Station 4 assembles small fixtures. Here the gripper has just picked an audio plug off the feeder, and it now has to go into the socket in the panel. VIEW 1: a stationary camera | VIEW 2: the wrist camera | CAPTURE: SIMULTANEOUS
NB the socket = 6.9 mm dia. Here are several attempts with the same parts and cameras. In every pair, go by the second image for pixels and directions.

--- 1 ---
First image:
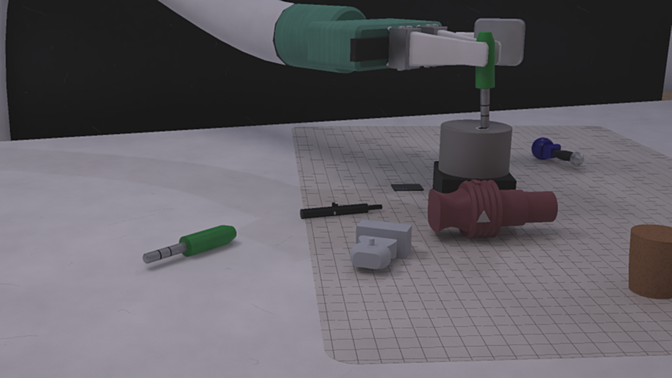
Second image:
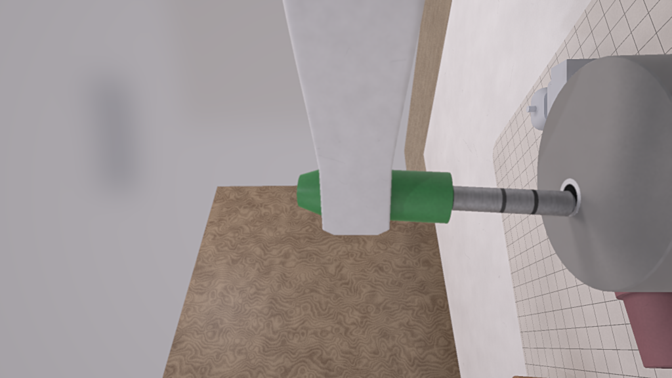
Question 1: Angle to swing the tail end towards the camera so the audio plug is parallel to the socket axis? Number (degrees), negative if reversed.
3
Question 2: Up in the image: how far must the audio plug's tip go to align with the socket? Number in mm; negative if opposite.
1.6
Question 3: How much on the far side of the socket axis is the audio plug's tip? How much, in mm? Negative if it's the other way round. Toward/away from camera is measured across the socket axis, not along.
-1.1
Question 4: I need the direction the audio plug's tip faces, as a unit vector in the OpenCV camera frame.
[0.99, 0.05, -0.11]

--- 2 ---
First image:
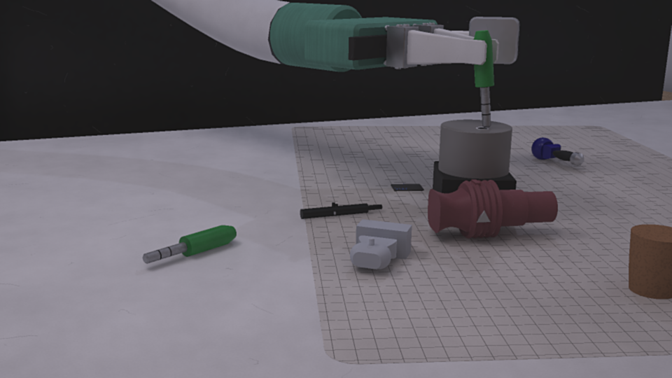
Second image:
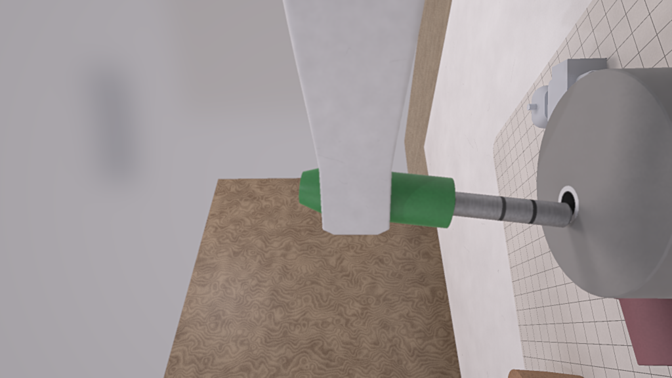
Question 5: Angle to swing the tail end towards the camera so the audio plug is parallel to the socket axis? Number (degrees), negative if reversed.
0
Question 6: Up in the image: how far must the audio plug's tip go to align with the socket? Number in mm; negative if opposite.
3.0
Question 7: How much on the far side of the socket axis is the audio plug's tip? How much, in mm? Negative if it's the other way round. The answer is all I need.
-1.4
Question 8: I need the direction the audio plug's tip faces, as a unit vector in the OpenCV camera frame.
[0.99, 0.10, -0.06]

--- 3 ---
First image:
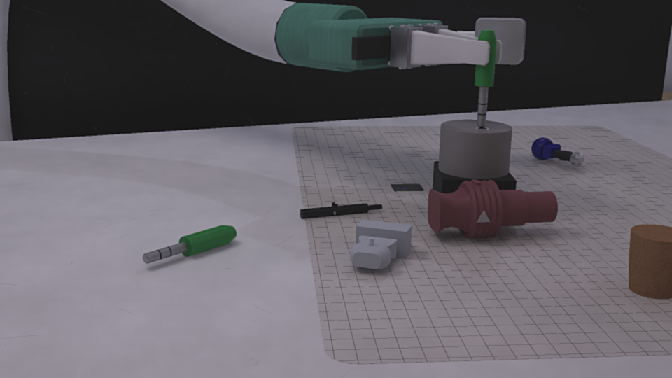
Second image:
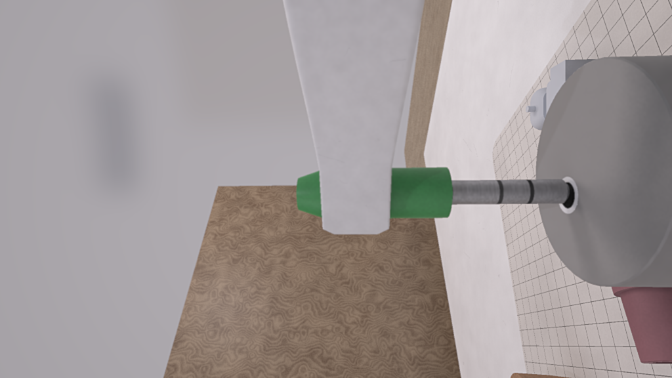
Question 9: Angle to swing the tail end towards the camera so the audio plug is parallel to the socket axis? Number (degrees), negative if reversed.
0
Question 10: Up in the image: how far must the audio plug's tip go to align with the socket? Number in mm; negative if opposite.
-1.0
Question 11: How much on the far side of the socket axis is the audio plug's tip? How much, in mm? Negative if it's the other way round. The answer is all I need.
-0.6
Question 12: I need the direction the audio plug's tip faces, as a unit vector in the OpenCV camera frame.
[1.00, -0.01, -0.05]
